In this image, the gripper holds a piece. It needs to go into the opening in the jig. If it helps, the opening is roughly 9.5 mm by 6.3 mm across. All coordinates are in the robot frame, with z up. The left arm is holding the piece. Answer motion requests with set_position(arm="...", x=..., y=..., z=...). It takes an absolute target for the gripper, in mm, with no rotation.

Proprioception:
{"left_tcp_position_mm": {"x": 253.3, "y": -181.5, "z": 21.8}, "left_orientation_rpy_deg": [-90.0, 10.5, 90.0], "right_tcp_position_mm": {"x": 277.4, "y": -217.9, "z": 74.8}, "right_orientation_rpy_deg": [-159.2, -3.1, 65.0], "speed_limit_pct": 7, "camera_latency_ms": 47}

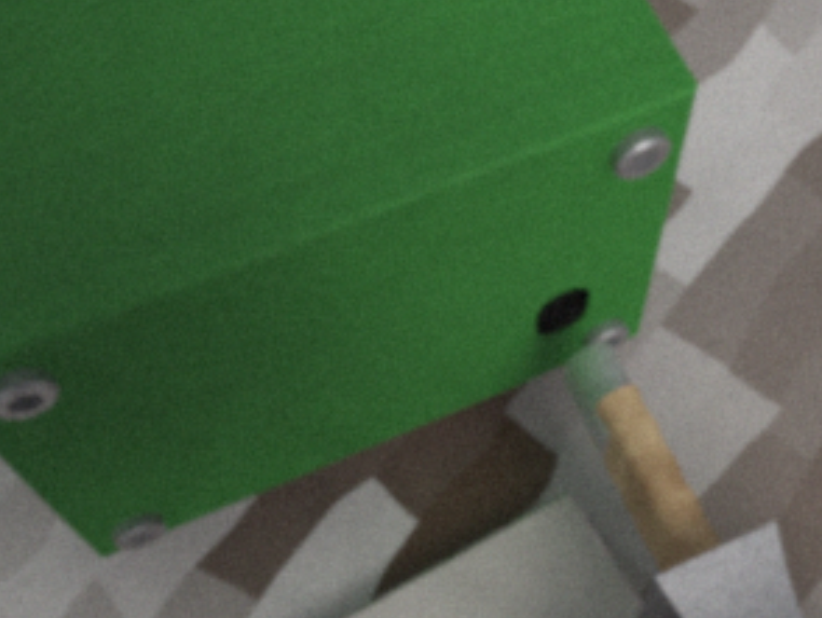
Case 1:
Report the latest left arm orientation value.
[-90.0, 10.5, 90.0]
